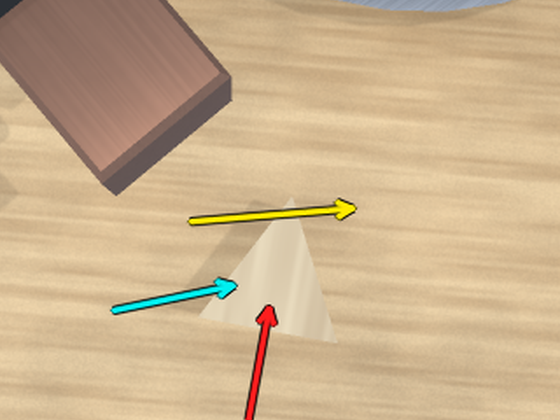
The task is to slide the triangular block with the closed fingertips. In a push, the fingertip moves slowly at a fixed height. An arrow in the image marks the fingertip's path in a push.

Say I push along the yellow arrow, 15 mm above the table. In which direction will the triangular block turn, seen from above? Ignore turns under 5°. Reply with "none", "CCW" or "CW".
CW
